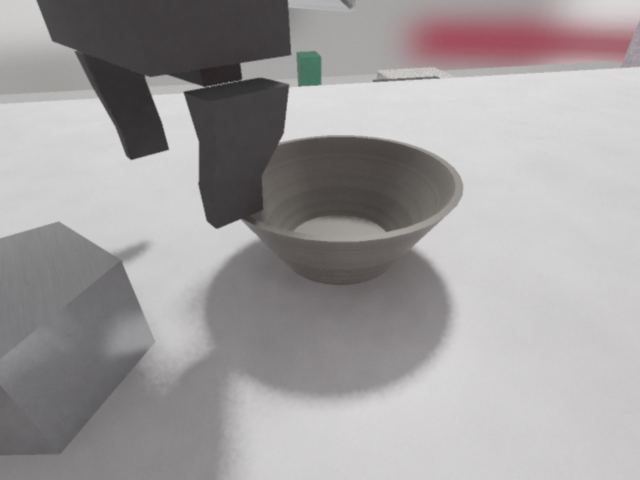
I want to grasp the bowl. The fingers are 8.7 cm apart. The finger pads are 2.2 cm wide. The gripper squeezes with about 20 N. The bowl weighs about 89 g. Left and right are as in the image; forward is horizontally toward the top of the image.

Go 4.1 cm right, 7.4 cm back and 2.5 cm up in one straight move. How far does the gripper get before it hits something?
All the way
